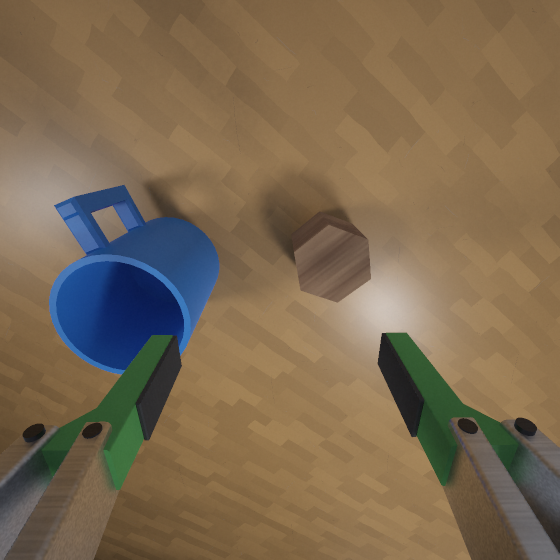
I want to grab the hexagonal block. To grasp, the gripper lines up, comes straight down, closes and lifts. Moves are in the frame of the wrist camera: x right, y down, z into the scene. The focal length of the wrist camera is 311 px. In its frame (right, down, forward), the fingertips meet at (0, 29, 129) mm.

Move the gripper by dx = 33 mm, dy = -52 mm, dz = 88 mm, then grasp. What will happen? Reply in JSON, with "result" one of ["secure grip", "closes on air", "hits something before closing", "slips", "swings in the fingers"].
{"result": "secure grip"}

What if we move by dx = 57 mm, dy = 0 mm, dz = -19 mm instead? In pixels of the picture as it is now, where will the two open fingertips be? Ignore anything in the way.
(323, 362) and (557, 360)

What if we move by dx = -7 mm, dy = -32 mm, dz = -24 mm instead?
(135, 273) and (380, 271)
